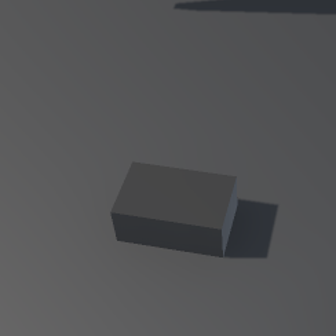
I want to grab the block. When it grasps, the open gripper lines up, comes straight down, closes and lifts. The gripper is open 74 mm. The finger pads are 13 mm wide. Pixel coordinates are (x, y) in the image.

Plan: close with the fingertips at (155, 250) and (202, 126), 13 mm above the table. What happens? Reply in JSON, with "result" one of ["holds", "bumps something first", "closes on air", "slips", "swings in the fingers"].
{"result": "holds"}
